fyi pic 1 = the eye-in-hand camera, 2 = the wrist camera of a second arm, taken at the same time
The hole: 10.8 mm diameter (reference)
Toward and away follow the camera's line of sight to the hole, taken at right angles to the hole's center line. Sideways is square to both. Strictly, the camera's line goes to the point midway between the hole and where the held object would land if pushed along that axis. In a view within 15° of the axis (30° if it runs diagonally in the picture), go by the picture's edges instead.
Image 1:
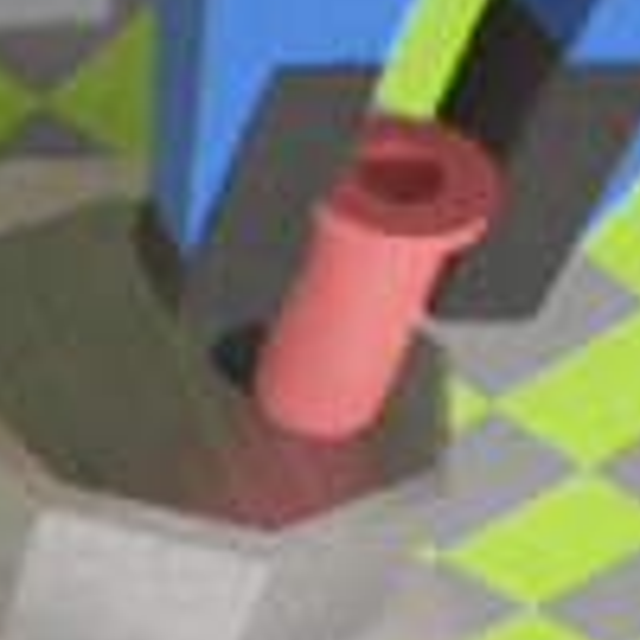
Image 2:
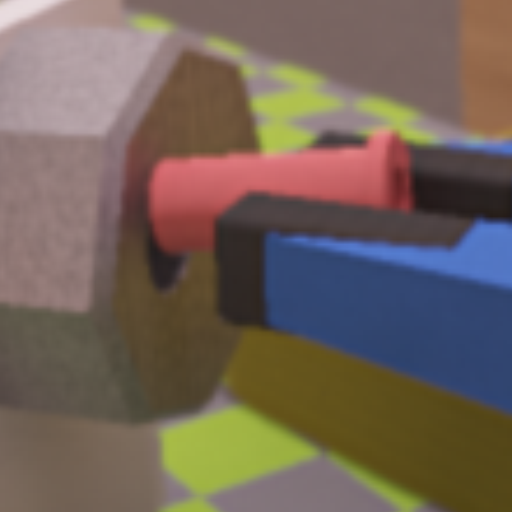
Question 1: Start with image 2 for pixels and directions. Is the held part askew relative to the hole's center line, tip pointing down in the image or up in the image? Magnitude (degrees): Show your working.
Tip at (168, 207)
20 mm back along its center line: (348, 197)
If it were straight, that would be at (344, 222)
The difference has a component of 25.1 px up in the image
At about 9.67 px/mm, that's 25.1 / 9.67 = 2.6 mm
Its back end leans asin(2.6 / 20) = 7° that way, so its tip points down in the image
Answer: 7° down
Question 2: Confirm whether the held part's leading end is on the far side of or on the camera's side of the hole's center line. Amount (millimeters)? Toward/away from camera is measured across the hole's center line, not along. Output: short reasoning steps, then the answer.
Image 2: tip at (168, 207), hole at (170, 242)
Image 1: tip at (315, 389), hole at (277, 358)
Let g be the gap along the axis, d the offset away from image 2's camera, and s the offset downward in image 2
s ≈ -3.8 mm
In image 2 it looks -0.5 mm out along the axis: 0.91 g + 0.42 d + 0.01 s = -0.5
In image 1 it looks 3.7 mm across the axis (right is positive): -0.99 d - 0.16 s = 3.7
Solving: g = 0.9 mm, d = -3.1 mm
Answer: 3.1 mm to the camera's side
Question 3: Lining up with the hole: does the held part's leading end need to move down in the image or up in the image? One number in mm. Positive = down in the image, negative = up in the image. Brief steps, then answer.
Tip at (168, 207), hole at (170, 242)
Gap along the axis ≈ 0.8 mm
Pushed straight in, it lands at (161, 206)
Its miss has a component of 35.2 px up in the image
Scale that way ≈ 9.19 px/mm
Offset = 35.2 / 9.19 = 3.8 mm
Answer: 3.8
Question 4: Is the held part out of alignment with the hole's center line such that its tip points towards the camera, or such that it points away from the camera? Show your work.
If it were straight, the held part would be seen about 65° from end-on
It's seen about 68° from end-on
Its back end leans 68 - 65 = 3° away from the camera, so its tip points towards the camera
Answer: towards
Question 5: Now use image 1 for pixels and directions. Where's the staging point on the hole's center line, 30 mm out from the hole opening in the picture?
(397, 73)
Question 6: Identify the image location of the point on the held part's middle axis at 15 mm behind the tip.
(362, 269)
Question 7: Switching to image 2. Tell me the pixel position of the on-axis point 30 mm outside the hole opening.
(434, 268)
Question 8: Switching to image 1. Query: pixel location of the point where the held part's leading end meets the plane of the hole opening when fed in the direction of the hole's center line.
(312, 396)
